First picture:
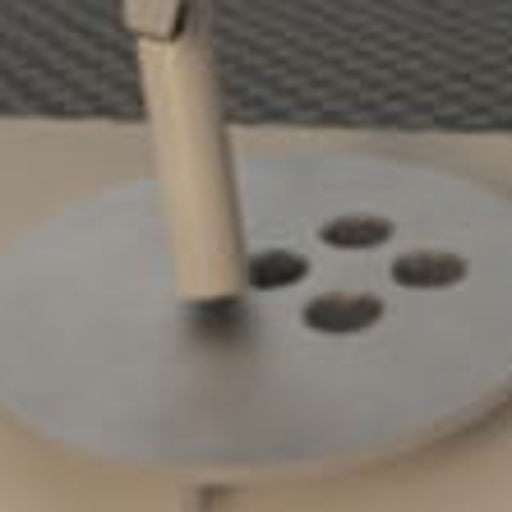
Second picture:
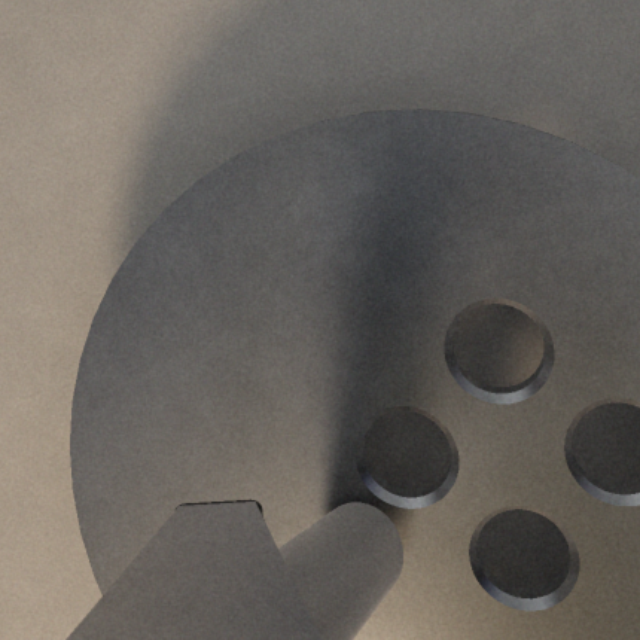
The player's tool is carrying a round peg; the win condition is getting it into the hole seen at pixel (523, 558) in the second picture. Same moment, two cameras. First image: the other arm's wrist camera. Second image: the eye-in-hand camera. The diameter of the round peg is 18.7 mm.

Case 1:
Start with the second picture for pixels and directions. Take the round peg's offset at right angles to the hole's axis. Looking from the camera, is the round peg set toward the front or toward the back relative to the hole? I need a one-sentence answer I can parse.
It is set toward the back.

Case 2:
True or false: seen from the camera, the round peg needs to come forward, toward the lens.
True

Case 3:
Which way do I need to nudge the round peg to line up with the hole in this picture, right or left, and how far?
Right, 33.4 mm

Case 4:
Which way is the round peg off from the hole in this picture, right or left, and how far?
Left, 33.4 mm

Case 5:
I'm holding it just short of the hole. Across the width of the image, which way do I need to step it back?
To the right.

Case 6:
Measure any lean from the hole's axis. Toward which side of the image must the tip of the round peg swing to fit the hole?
Left

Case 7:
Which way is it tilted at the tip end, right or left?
right

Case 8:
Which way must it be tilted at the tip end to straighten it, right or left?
left

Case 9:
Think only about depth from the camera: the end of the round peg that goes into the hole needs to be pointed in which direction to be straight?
Toward the camera
